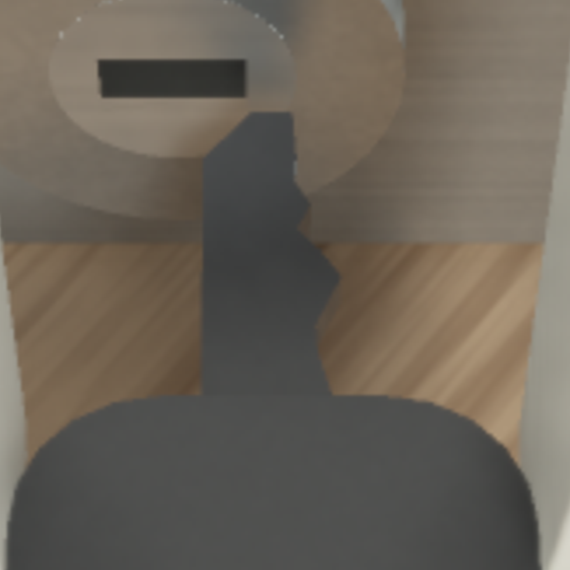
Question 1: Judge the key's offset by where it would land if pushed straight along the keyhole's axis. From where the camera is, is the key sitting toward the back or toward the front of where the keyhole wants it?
back
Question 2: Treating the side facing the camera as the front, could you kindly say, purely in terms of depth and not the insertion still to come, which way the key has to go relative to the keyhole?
Toward the front
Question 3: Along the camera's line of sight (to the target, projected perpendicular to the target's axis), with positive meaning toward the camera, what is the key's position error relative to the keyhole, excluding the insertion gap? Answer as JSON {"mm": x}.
{"mm": -2}
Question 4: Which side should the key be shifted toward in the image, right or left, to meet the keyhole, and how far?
Left, 5 mm
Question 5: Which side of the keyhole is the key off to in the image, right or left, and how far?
Right, 5 mm
